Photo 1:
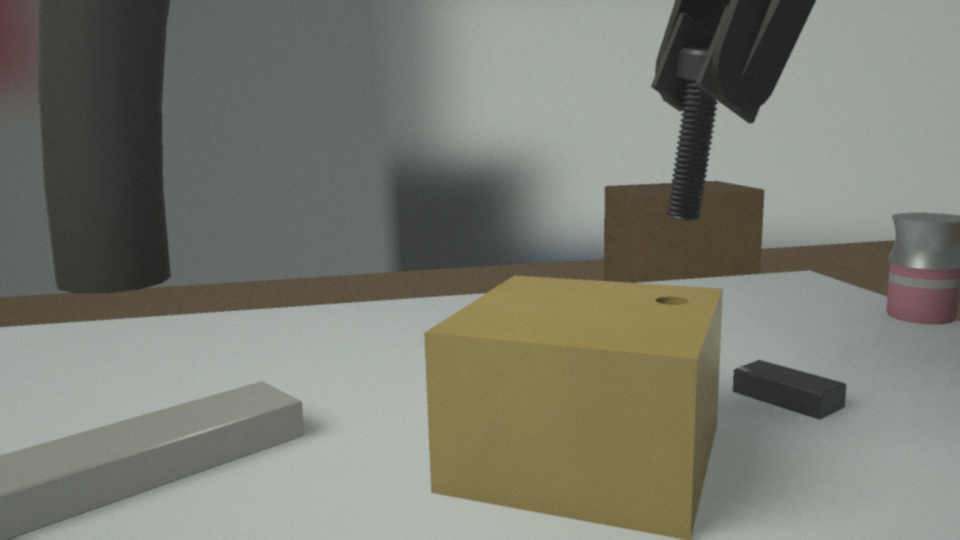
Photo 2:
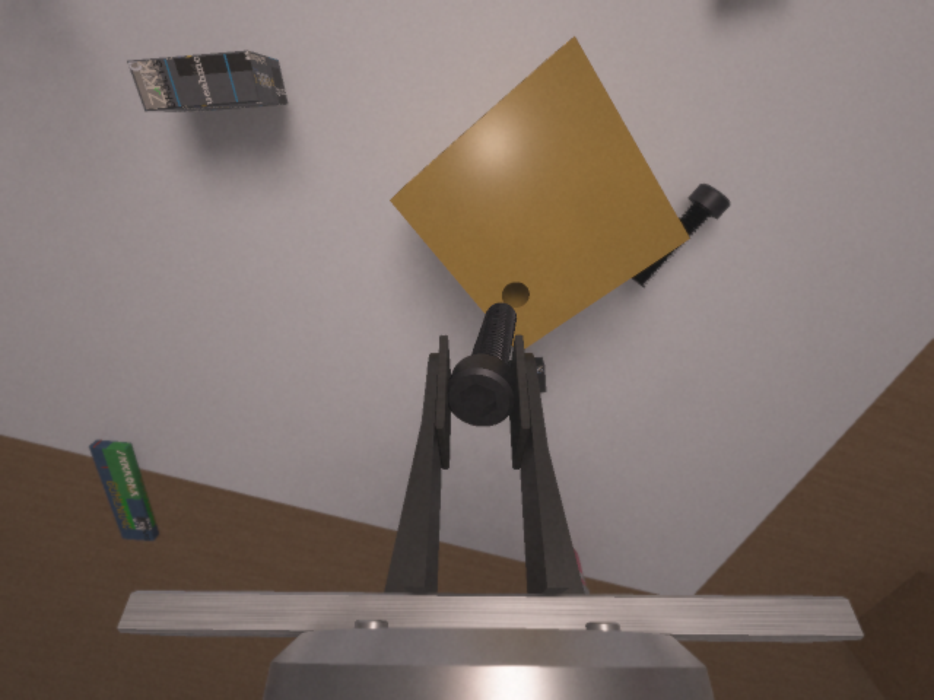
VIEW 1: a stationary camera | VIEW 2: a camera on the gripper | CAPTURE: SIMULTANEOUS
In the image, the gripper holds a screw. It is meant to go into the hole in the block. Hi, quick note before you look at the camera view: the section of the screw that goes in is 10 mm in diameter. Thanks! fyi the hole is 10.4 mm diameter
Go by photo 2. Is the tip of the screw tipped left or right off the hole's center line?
right
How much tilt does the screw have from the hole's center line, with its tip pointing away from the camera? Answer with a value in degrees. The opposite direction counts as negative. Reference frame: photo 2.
2.3
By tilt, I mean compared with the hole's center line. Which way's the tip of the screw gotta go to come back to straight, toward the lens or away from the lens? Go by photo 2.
Toward
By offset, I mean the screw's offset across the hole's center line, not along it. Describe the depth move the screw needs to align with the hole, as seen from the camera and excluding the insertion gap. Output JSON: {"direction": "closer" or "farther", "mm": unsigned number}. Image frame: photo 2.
{"direction": "farther", "mm": 4.9}
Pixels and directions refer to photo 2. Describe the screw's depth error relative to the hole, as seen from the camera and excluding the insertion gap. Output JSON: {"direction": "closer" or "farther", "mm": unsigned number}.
{"direction": "closer", "mm": 4.9}
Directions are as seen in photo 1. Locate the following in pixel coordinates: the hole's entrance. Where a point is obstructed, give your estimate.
[672, 300]
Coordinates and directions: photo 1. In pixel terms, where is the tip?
[683, 216]
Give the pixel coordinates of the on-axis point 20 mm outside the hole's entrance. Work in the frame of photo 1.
[673, 238]
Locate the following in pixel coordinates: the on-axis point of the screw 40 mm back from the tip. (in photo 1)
[704, 78]
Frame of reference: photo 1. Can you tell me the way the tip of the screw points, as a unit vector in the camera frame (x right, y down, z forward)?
[-0.05, 0.94, 0.35]
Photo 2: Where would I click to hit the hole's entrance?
[515, 295]
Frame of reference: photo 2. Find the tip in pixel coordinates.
[501, 316]
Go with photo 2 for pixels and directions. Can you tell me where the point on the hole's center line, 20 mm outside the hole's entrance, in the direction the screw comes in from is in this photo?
[520, 316]
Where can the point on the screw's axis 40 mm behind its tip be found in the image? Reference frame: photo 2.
[483, 382]
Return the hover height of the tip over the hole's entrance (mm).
27.8 mm
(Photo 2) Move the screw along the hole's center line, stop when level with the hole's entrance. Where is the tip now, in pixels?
[496, 286]
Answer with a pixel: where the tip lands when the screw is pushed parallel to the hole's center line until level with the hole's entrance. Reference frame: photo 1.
[680, 307]
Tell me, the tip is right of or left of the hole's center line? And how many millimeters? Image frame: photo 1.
right, 2.5 mm
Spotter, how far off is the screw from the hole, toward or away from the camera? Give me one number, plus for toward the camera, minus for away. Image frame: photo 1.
+7.4 mm
